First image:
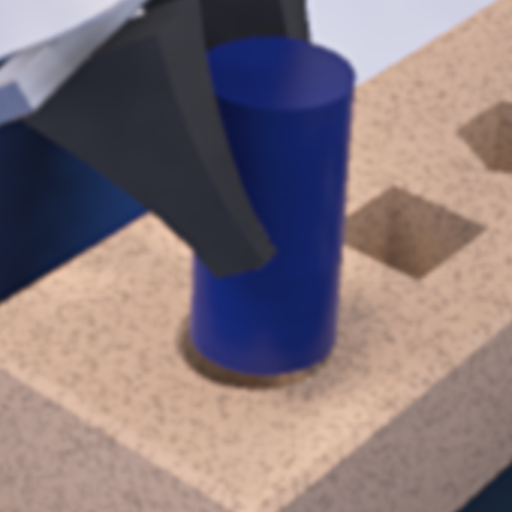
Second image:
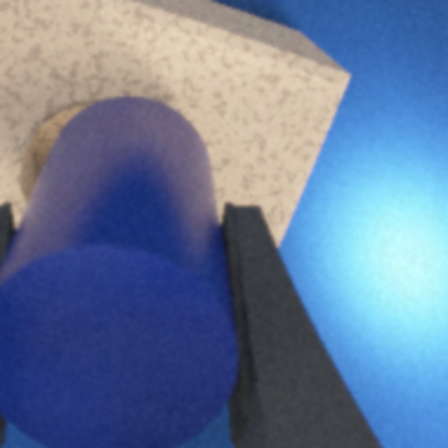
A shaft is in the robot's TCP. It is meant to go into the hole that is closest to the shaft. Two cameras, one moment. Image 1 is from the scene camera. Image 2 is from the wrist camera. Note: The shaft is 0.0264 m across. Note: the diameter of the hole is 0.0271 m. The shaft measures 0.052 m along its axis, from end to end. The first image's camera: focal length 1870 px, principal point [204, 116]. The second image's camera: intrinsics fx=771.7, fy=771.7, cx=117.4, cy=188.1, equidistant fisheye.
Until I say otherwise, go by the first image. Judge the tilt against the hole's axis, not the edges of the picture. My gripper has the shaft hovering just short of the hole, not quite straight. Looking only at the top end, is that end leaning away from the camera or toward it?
Away from the camera.
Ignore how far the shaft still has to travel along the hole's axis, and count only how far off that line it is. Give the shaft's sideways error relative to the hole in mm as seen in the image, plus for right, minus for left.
+1.5 mm
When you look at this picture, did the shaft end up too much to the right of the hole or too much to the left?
right
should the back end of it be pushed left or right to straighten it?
left
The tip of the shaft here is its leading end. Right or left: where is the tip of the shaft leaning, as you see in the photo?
left
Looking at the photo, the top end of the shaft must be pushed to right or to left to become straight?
left
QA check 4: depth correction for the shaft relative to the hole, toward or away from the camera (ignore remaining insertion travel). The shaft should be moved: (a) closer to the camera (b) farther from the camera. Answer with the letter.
b
